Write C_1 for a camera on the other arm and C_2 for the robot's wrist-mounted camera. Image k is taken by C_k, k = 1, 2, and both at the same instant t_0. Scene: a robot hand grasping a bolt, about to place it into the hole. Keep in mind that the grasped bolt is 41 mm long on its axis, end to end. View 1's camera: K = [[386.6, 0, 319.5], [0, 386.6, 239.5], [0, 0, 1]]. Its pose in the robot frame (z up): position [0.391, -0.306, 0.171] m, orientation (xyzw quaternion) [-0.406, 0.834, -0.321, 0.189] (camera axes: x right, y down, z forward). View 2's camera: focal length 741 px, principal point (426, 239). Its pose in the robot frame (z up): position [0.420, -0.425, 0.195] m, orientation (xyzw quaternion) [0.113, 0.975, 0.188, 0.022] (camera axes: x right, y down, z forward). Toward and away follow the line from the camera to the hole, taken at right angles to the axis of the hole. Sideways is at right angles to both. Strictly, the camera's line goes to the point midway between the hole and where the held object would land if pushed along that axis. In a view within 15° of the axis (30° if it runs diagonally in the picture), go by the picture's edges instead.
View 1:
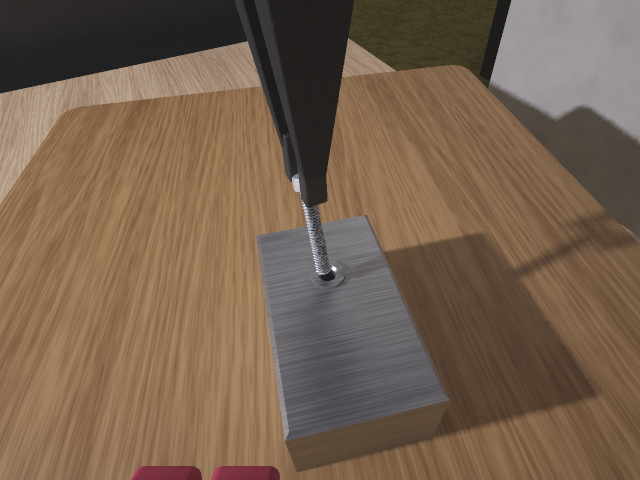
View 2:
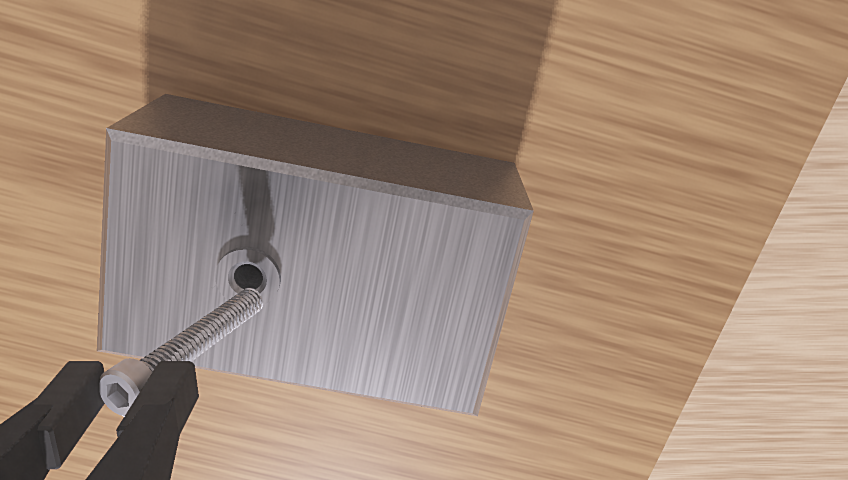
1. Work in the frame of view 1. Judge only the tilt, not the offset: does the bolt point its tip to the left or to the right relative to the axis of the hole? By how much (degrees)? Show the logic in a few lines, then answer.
Tip at (323, 271)
20 mm back along its center line: (314, 227)
If it were straight, that would be at (321, 237)
The difference has a component of 5.9 px to the left
At about 2.63 px/mm, that's 5.9 / 2.63 = 2.2 mm
Its back end leans asin(2.2 / 20) = 6° that way, so its tip points to the right
Answer: 6° right
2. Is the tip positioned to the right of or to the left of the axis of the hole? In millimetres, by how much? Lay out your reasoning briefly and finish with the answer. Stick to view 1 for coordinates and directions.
Tip at (323, 271), hole at (327, 273)
Gap along the axis ≈ 5.1 mm
Pushed straight in, it lands at (324, 278)
Its miss has a component of 4.0 px to the left
Scale that way ≈ 2.37 px/mm
Offset = 4.0 / 2.37 = 1.7 mm
Answer: 1.7 mm left
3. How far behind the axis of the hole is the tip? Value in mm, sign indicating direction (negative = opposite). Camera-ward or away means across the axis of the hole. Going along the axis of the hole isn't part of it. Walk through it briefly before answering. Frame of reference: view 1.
View 1: tip at (323, 271), hole at (327, 273)
View 2: tip at (252, 299), hole at (247, 279)
Let g be the gap along the axis, d the offset away from view 1's camera, and s the offset to the right in view 1
s ≈ -1.7 mm
In view 1 it looks 0.9 mm out along the axis: 0.63 g + 0.78 d + 0.01 s = 0.9
In view 2 it looks 3.1 mm across the axis (right is positive): -0.99 d - 0.15 s = 3.1
Solving: g = 5.0 mm, d = -2.9 mm
Answer: -2.9
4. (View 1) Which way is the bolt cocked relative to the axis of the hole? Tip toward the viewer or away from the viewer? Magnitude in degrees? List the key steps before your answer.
If it were straight, the bolt would be seen about 39° from end-on
It's seen about 60° from end-on
Its back end leans 60 - 39 = 21° away from the viewer, so its tip points toward the viewer
Answer: 21° toward
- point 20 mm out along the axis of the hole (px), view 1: (325, 240)
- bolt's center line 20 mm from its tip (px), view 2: (195, 340)
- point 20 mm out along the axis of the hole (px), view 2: (225, 321)
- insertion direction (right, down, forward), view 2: [0.00, -0.37, 0.93]
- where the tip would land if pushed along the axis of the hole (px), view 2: (257, 289)
